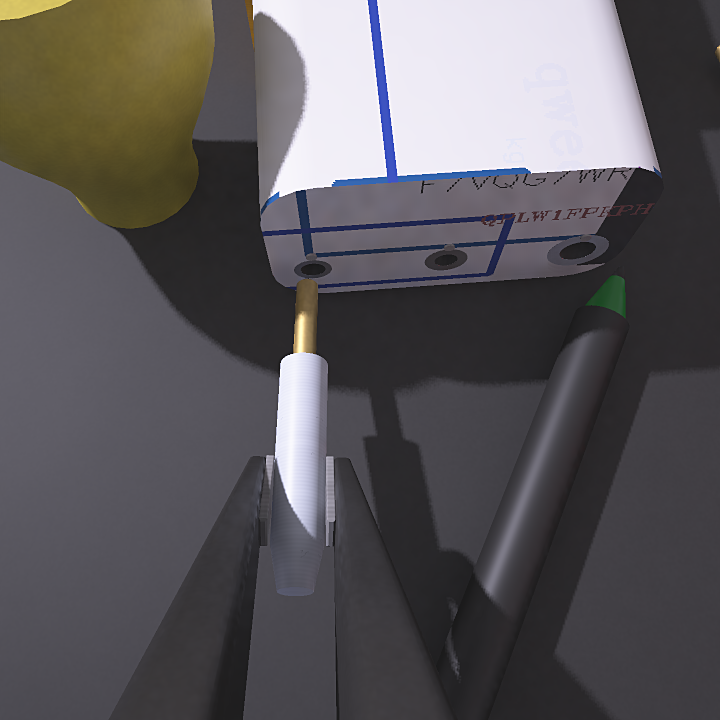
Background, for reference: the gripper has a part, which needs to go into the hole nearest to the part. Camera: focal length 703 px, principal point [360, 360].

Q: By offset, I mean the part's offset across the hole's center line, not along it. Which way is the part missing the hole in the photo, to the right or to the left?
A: It's missing it to the left.
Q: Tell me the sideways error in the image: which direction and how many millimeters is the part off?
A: Left, 1.2 mm
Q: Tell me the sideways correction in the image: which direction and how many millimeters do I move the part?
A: Right, 1.2 mm
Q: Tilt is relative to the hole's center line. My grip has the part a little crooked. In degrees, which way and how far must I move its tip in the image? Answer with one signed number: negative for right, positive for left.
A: 4°
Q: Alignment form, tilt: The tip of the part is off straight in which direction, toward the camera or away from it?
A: The tip is off straight by 11° away from the camera.
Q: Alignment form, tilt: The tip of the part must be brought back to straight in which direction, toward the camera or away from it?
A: The tip must be brought back 11° toward the camera.
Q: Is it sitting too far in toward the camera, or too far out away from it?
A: Too far in toward the camera
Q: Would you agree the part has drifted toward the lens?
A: Yes
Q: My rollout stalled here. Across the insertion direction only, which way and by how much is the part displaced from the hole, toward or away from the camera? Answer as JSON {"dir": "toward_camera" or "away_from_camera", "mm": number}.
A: {"dir": "toward_camera", "mm": 1.7}
